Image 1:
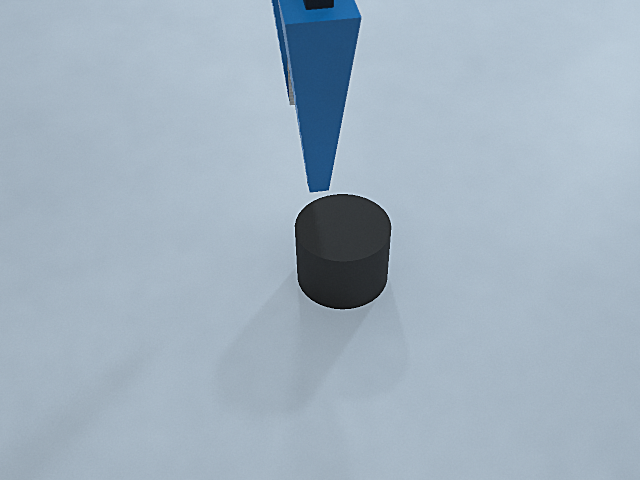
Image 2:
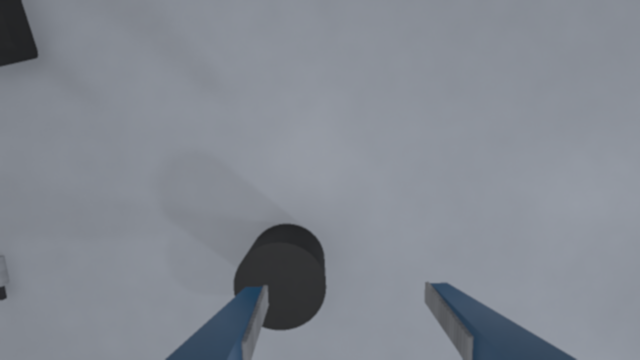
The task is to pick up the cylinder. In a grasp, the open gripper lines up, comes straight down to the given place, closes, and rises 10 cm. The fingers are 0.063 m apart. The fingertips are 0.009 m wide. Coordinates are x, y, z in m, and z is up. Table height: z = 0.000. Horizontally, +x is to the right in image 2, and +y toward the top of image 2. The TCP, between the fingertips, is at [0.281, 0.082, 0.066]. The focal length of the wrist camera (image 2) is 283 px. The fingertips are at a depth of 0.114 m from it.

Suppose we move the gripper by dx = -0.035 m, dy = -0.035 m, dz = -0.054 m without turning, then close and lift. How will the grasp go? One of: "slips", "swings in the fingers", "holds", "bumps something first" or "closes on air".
slips

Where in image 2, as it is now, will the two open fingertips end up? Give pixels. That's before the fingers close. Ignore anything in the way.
[227, 303] and [331, 300]
